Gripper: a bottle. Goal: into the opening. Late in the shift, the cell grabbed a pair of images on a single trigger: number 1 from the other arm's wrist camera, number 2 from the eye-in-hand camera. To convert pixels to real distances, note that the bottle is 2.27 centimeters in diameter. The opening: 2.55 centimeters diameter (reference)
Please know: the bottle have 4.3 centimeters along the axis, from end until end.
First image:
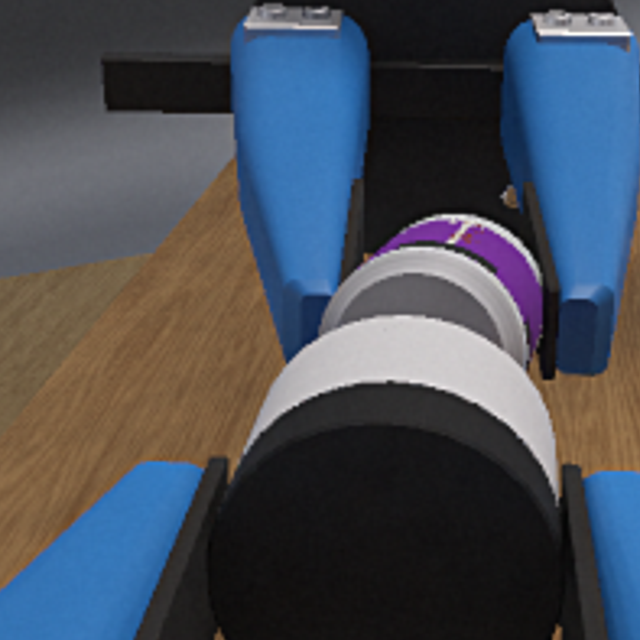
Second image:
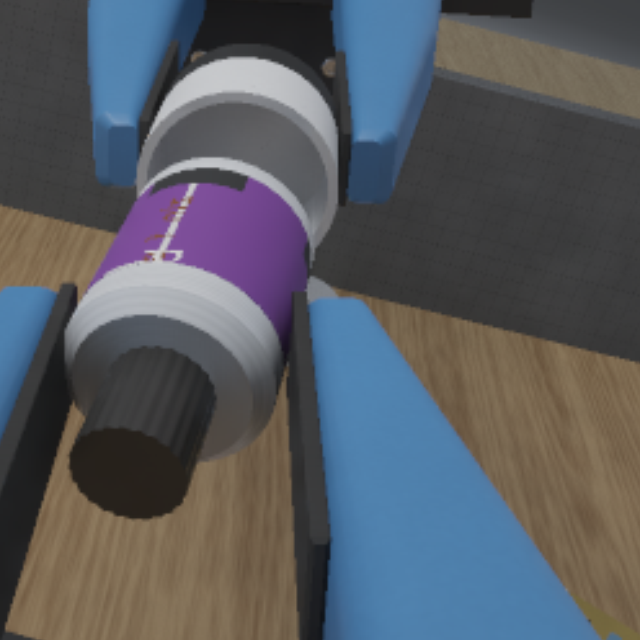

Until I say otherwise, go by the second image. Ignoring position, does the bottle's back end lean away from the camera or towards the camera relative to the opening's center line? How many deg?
away, 7 degrees
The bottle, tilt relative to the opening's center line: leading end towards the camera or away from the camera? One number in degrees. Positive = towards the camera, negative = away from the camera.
7
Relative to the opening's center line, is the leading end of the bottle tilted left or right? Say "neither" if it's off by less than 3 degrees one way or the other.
right
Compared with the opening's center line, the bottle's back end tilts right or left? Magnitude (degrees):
left, 5 degrees
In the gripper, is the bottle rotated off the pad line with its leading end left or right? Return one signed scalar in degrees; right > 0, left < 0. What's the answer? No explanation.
10
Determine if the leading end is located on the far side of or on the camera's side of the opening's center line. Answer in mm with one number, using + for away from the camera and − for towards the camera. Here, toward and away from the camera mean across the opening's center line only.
-3
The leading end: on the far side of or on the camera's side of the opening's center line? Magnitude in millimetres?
camera's side, 3 mm
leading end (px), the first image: (417, 359)
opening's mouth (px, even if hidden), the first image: (404, 458)
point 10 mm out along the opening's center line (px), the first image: (411, 416)
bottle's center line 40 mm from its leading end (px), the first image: (468, 287)
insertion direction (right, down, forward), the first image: [-0.04, 0.39, -0.92]
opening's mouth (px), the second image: (236, 189)
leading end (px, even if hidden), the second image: (225, 232)
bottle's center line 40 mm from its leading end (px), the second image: (136, 452)
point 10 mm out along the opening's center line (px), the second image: (230, 218)
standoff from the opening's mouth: 20 mm
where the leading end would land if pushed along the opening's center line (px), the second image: (237, 172)
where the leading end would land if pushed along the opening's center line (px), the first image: (404, 433)
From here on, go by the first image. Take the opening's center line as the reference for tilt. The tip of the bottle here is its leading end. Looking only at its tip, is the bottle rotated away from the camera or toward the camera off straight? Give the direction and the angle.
Toward the camera, 5°
